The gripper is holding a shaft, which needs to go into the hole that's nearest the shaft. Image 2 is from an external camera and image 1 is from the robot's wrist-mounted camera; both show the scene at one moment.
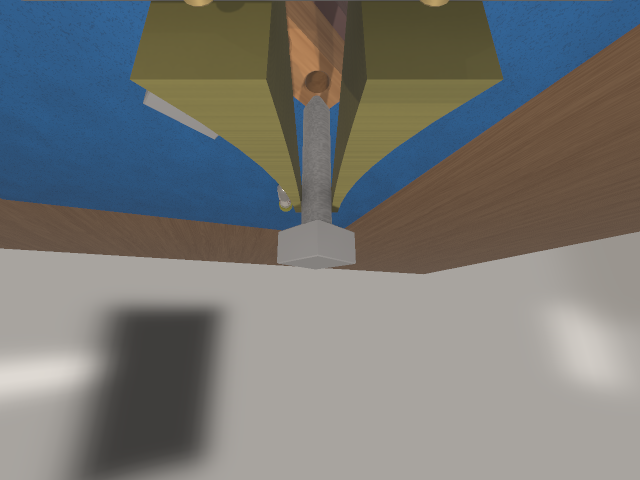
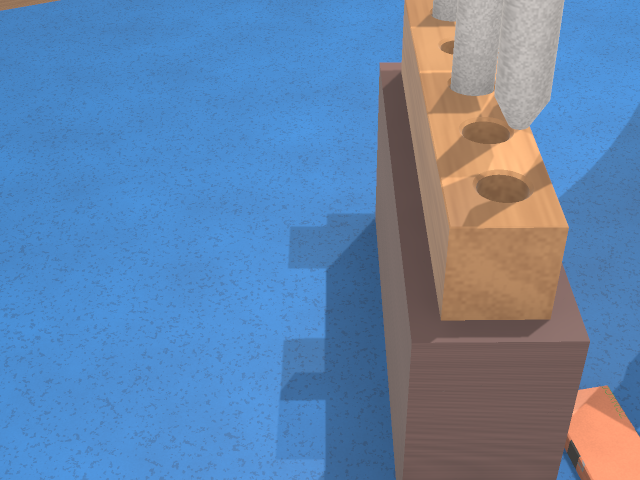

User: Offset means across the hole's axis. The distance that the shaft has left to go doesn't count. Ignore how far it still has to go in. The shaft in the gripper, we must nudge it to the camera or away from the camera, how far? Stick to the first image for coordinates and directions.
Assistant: Away from the camera, 5 mm.

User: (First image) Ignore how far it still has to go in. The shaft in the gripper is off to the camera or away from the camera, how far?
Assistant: To the camera, 5 mm.

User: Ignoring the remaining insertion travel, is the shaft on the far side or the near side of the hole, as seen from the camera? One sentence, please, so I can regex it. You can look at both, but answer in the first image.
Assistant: It is on the near side.
